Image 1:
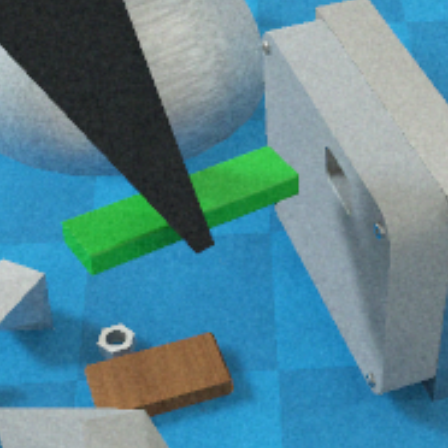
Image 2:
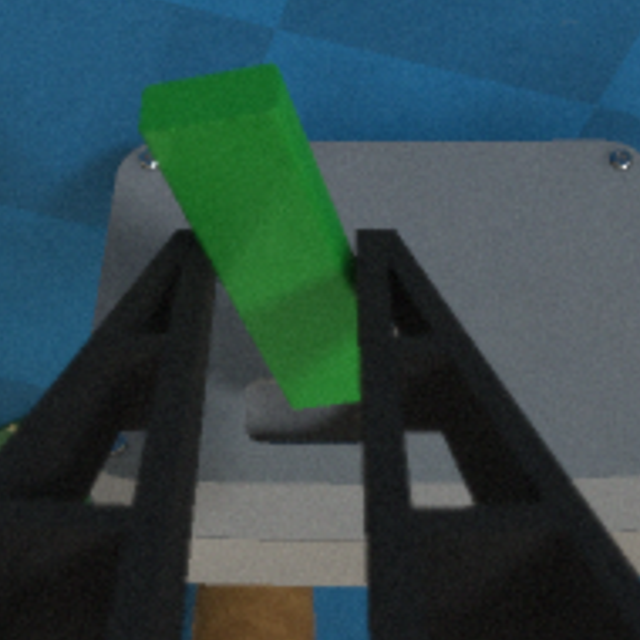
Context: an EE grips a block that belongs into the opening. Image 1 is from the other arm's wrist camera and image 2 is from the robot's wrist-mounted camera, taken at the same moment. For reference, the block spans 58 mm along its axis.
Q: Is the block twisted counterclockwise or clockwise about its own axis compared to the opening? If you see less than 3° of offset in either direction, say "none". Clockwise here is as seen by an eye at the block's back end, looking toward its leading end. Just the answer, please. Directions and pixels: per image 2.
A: none

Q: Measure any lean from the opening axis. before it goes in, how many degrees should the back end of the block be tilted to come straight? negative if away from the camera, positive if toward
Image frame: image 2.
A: -5°

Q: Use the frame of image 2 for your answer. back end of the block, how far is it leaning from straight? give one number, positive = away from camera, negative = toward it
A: -5°

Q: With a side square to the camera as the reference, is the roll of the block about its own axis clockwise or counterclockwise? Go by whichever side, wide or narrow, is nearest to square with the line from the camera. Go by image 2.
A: Clockwise

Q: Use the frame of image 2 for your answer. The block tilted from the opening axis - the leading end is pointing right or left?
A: Right

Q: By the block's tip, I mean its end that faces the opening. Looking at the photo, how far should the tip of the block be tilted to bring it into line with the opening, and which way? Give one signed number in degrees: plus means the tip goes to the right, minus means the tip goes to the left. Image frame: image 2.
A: -14°

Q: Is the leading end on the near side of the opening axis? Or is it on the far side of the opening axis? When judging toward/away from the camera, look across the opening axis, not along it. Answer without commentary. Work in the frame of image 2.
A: Near side

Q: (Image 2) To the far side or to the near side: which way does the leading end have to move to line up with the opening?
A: Far side
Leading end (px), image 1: (282, 169)
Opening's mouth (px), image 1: (338, 180)
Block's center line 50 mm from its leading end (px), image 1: (106, 237)
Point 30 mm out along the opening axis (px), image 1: (227, 209)
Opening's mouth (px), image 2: (308, 411)
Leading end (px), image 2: (343, 381)
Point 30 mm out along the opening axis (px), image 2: (307, 279)
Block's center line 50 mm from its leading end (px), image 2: (230, 145)
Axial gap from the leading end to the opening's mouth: 13.5 mm
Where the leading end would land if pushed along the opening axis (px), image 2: (341, 435)
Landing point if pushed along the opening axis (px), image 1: (331, 157)
